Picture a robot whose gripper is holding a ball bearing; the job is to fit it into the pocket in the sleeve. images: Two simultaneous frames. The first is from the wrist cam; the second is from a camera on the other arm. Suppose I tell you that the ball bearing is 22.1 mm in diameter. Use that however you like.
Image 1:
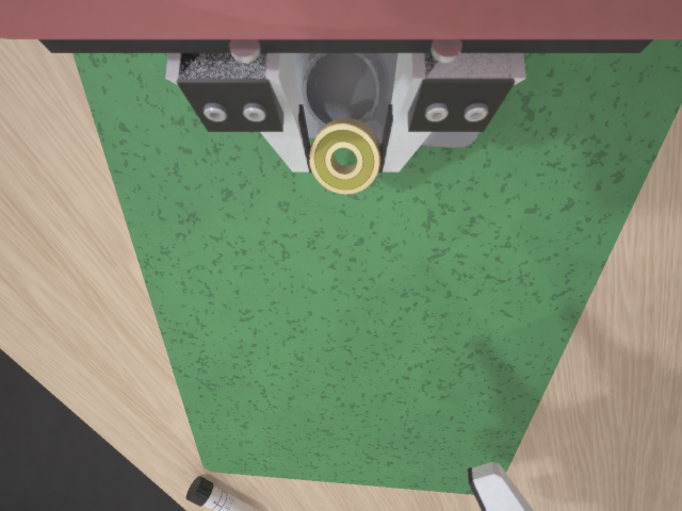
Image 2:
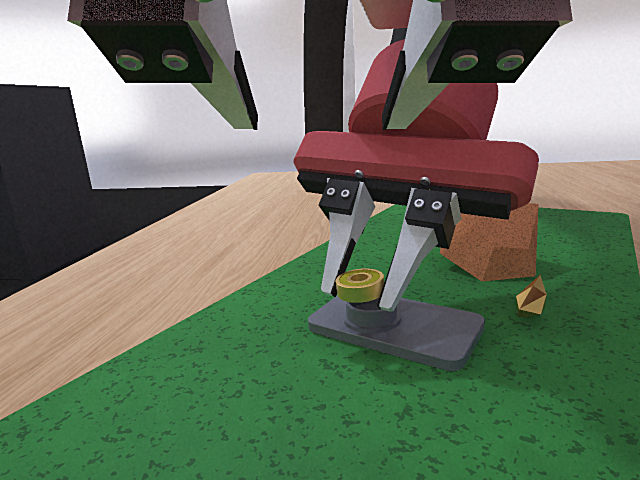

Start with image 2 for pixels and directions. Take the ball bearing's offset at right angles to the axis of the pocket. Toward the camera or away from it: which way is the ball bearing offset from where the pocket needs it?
Toward
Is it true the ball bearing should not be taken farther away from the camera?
No
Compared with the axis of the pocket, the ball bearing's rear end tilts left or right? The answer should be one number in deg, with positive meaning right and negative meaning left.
-5
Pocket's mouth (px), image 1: (341, 91)
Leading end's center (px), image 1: (347, 153)
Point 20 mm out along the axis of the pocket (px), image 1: (335, 100)
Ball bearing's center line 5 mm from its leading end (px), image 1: (345, 158)
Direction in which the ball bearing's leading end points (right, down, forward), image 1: [0.15, -0.56, 0.82]
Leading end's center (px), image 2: (361, 291)
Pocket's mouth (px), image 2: (371, 300)
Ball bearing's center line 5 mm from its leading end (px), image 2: (360, 282)
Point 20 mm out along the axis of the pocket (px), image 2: (370, 263)
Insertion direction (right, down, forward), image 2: [0.06, 0.95, 0.30]
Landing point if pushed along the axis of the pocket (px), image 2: (362, 315)
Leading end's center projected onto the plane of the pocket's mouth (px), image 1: (349, 144)
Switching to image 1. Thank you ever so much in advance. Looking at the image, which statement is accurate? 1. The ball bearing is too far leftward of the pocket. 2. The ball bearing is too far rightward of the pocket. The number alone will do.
2
